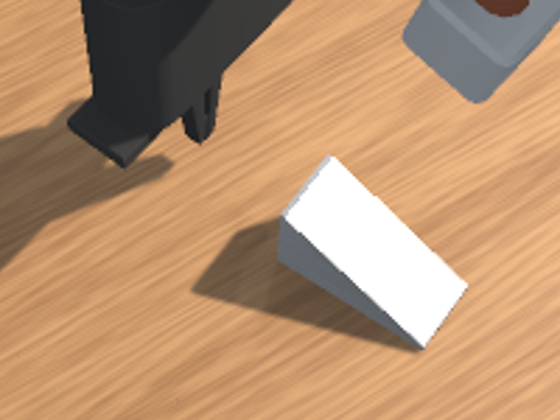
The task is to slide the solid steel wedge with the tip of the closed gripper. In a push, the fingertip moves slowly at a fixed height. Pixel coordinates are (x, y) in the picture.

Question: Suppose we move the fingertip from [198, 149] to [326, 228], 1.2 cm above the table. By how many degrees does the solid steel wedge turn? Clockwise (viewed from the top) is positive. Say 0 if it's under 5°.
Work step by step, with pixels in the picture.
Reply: In the picture, it goes mostly right.
The center of mass is at [353, 247].
The push's line passes through the center of mass.
Pushing right, through the center of mass, slides it with almost no turn.
Answer: 0
